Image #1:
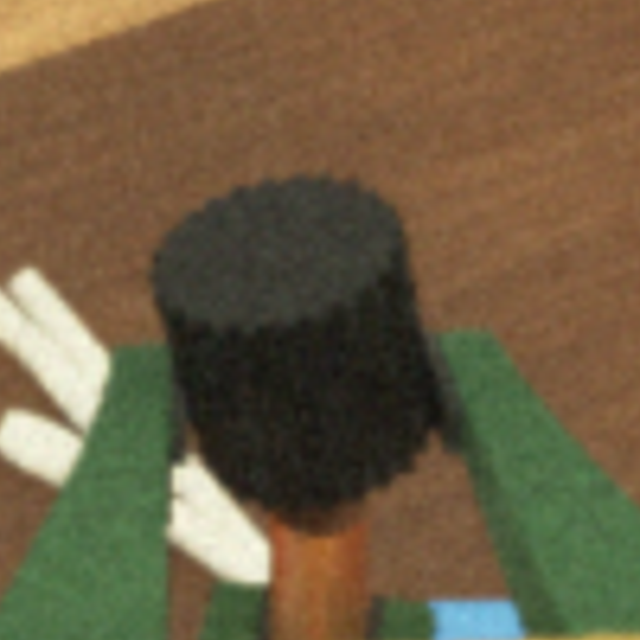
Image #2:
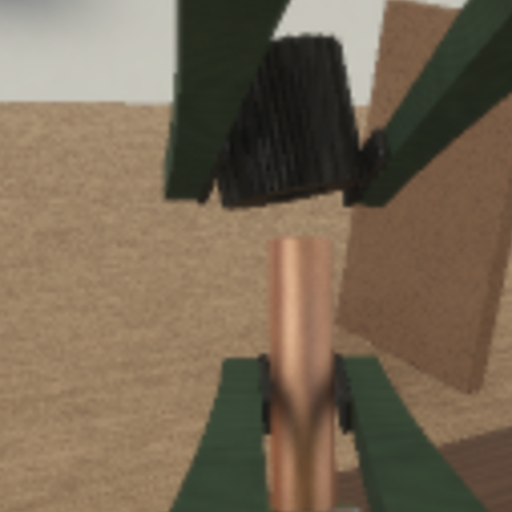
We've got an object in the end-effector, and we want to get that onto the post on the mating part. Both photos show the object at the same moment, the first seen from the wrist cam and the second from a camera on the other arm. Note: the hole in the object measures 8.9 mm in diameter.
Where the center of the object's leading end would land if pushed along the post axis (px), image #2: (295, 242)

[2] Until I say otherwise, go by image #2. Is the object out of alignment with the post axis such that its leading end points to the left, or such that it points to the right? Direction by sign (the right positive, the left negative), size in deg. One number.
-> 10

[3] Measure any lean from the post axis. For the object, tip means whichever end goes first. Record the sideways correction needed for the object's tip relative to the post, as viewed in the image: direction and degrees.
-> Left, 10°
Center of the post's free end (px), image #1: (319, 501)
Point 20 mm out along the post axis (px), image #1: (321, 313)

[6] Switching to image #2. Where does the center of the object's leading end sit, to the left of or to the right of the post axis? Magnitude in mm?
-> Left, 1 mm
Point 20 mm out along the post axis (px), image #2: (297, 92)
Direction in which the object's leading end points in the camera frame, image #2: [0.19, 0.98, 0.01]
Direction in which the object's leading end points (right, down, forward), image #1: [0.20, 0.79, 0.57]
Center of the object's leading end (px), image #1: (318, 428)
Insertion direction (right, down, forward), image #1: [0.01, 0.82, 0.57]
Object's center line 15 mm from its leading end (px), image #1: (284, 288)

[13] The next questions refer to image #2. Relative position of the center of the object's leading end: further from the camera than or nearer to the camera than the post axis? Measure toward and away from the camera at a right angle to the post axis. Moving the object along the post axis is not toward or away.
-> Further

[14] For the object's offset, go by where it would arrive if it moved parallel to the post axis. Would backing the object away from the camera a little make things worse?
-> Yes
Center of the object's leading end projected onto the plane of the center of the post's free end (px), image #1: (317, 485)
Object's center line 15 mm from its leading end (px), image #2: (273, 86)
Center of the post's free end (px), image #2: (299, 240)

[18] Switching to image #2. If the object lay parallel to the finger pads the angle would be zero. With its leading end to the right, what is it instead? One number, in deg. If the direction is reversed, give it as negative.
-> 11
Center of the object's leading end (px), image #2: (294, 194)

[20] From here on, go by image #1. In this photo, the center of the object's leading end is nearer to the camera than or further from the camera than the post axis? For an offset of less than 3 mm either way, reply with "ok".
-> ok

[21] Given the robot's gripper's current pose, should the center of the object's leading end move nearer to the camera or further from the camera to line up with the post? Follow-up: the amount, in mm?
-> Nearer, 2 mm
